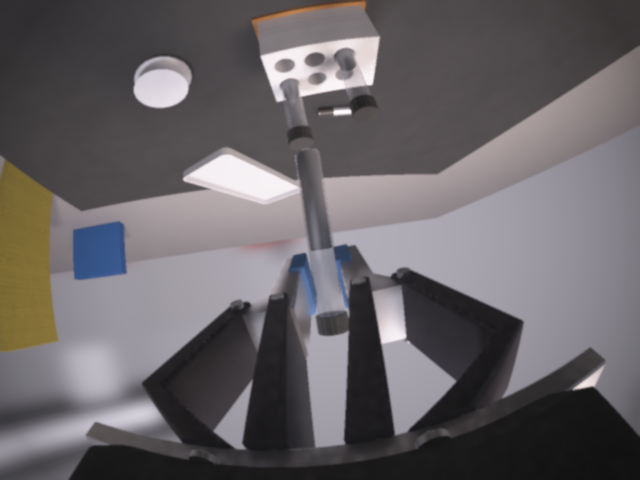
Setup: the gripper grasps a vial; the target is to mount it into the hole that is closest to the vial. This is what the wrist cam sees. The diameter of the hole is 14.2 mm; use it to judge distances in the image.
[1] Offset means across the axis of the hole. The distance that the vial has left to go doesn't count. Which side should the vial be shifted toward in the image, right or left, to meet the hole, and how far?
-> Left, 2.8 mm

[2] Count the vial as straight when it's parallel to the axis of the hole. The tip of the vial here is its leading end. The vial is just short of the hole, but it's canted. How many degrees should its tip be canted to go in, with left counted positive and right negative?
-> +3°

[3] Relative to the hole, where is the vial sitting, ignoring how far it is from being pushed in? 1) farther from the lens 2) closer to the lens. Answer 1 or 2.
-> 2

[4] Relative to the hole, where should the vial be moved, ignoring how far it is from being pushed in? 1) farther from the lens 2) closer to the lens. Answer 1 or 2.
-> 1

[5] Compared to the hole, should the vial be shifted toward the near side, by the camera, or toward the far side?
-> Toward the far side, 1.8 mm.

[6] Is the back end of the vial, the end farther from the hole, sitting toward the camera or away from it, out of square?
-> Away from it

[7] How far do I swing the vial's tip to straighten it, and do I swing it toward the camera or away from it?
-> 4°, away from the camera

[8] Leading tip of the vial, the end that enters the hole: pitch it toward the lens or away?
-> Away
